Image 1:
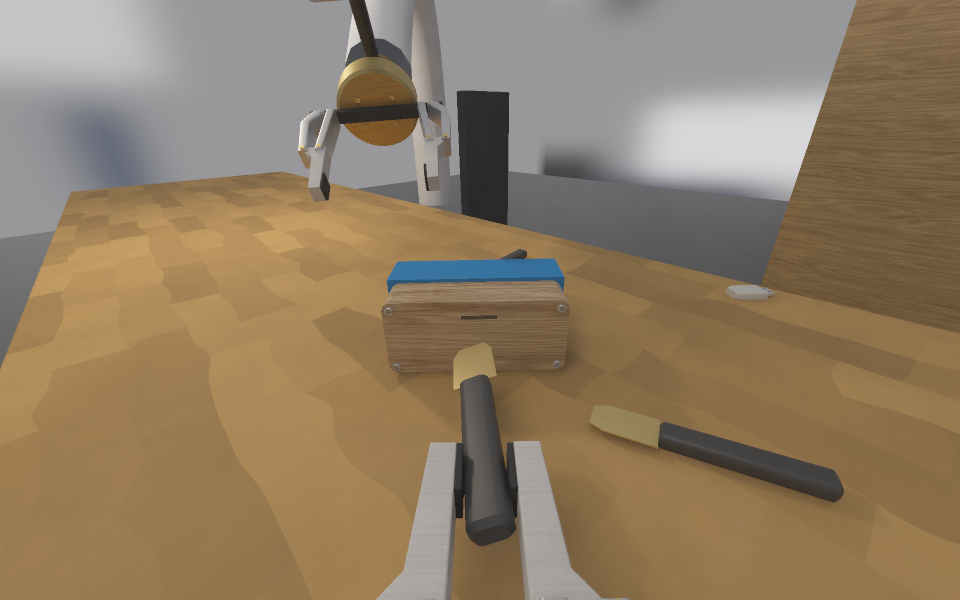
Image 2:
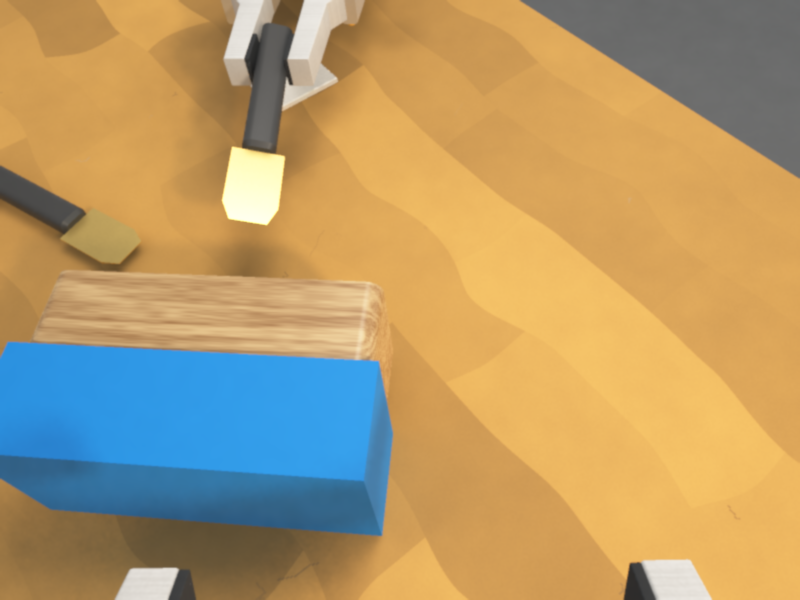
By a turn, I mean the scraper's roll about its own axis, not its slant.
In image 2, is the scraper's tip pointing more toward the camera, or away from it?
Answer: Toward

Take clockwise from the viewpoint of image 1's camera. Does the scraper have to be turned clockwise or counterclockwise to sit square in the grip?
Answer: Clockwise

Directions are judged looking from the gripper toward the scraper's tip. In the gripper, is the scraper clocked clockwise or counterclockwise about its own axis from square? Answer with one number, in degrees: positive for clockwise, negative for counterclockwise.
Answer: -18.7
